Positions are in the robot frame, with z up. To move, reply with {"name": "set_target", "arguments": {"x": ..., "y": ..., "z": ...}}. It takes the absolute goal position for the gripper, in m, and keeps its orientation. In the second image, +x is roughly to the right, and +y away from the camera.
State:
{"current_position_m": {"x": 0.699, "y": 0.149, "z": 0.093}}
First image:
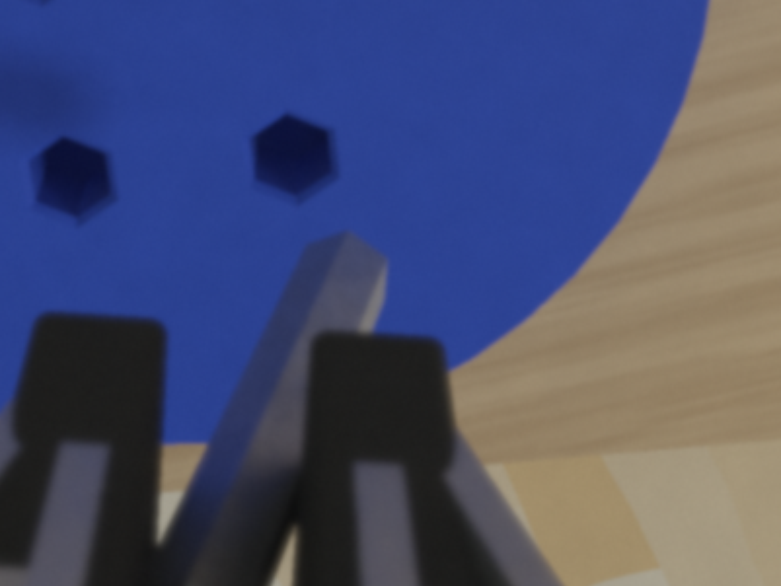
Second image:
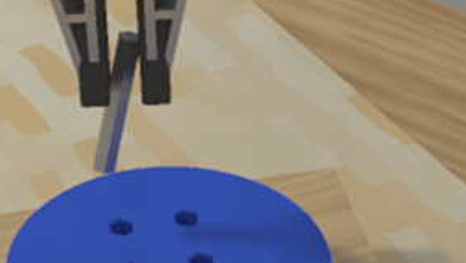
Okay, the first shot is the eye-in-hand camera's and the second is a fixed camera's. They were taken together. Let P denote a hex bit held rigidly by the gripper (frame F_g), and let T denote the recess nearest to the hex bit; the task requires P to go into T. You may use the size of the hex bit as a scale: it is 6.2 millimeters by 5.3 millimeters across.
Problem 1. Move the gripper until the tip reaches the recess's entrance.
{"name": "set_target", "arguments": {"x": 0.703, "y": 0.149, "z": 0.074}}
